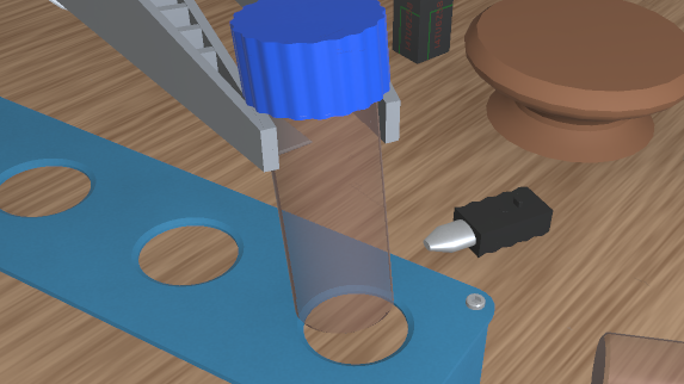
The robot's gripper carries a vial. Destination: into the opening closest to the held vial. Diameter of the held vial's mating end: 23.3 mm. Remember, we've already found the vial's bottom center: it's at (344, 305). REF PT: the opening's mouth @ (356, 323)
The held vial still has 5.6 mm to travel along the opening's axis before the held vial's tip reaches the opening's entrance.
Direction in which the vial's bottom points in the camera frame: [0.03, 0.79, 0.61]

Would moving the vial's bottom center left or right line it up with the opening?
Right

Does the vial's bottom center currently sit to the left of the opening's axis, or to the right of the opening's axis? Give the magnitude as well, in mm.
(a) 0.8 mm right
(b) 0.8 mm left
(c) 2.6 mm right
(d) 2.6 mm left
d
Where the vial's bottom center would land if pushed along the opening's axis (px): (345, 322)
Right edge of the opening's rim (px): (408, 323)
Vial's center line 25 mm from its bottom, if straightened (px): (343, 221)
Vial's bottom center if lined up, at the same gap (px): (356, 306)
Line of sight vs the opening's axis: 46°
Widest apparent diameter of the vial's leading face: 89 px
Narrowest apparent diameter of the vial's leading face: 53 px

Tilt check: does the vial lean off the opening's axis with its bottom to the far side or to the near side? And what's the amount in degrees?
6° to the near side

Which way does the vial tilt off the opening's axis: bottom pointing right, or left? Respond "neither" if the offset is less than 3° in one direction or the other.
Right

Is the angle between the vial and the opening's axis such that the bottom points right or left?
Right
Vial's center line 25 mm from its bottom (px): (333, 215)
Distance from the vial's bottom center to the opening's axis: 2.7 mm
